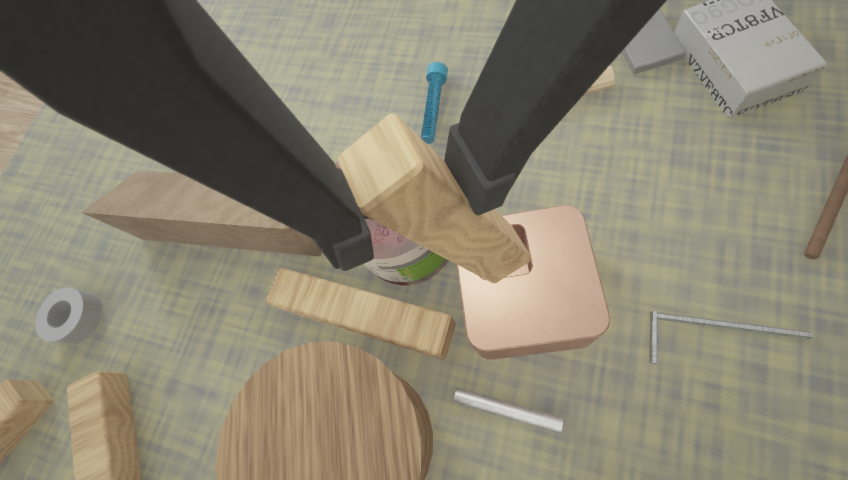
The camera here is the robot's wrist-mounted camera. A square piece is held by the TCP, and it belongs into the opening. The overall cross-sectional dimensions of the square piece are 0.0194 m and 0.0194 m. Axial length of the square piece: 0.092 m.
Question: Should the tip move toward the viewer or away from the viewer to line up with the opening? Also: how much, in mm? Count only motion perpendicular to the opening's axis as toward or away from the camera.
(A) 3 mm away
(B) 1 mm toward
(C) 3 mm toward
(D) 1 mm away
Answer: A
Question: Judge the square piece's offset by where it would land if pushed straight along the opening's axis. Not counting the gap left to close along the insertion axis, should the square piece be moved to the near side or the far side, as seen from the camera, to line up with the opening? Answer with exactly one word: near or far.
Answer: far
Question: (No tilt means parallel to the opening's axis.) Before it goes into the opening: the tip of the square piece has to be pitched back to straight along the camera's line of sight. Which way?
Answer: Toward the lens
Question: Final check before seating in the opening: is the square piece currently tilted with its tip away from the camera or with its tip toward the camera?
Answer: It is tilted with its tip 2.2° away from the camera.
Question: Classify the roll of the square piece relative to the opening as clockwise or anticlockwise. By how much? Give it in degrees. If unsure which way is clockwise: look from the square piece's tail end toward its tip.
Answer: Anticlockwise, 19.6 deg
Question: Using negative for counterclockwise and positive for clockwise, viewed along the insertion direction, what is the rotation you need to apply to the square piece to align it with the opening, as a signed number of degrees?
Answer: +19.6°
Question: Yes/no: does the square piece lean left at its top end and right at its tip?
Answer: yes
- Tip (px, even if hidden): (501, 253)
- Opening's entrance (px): (501, 251)
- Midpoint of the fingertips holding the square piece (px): (410, 206)
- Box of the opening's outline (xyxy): [472, 223, 533, 280]
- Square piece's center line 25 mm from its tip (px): (479, 237)
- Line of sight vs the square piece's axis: 23.2 deg
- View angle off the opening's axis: 18.6 deg
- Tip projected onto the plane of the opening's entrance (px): (502, 258)
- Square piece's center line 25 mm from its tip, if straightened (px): (499, 232)
